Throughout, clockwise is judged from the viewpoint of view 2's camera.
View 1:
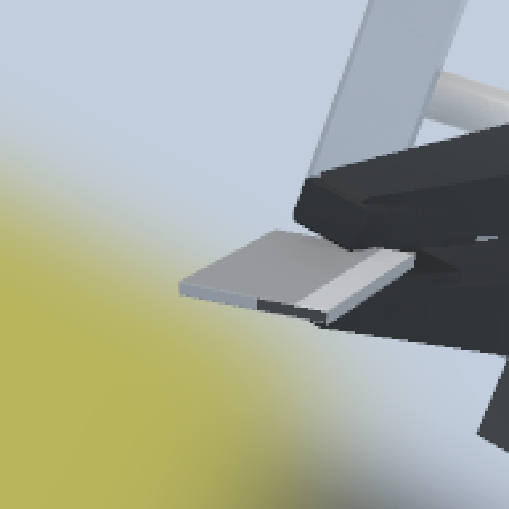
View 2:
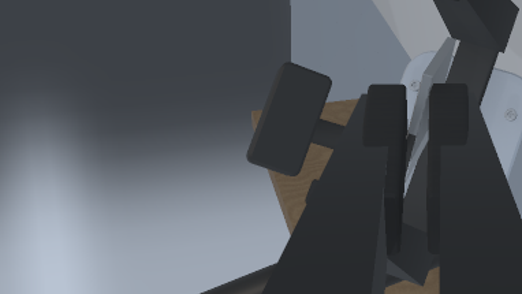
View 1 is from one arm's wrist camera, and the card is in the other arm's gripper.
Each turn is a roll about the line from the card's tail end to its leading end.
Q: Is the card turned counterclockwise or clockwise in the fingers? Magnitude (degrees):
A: 15.2° clockwise
